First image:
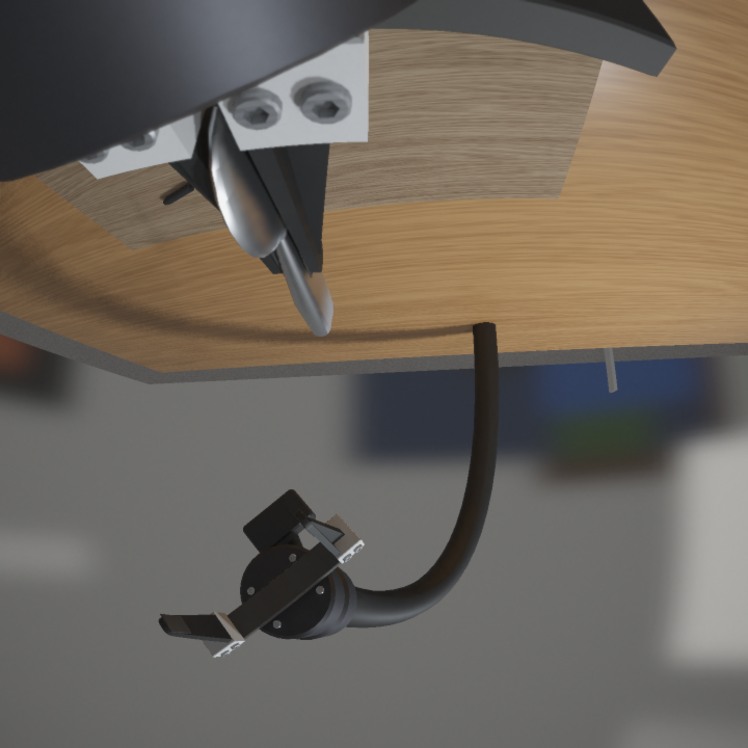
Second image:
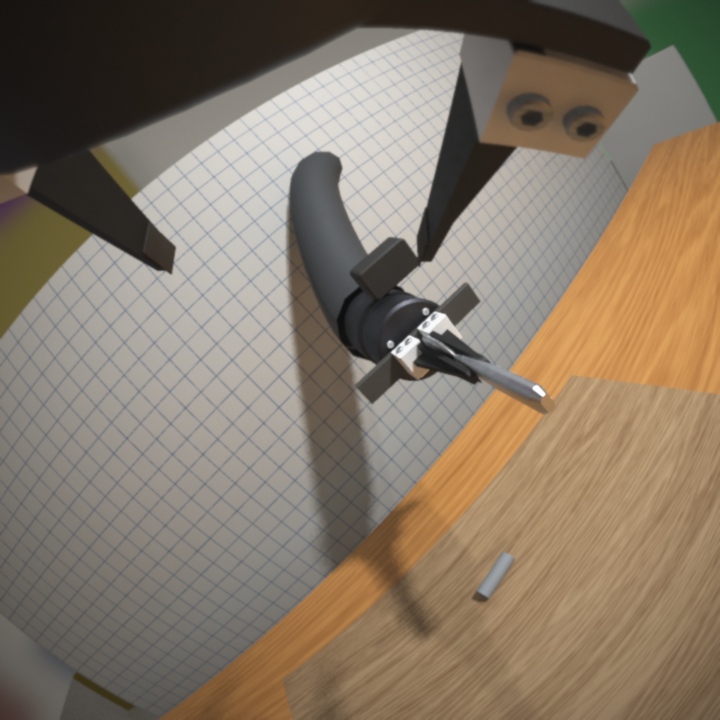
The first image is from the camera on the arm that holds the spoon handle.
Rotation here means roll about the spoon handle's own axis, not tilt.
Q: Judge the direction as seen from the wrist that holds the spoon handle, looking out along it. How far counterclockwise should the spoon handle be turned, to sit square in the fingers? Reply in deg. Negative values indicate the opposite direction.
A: 8
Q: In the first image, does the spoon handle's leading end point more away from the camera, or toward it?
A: away
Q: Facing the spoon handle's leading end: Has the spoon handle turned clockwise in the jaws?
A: no
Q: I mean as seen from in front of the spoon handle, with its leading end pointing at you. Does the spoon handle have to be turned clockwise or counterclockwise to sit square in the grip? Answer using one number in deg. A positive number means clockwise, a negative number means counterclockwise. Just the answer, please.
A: 8
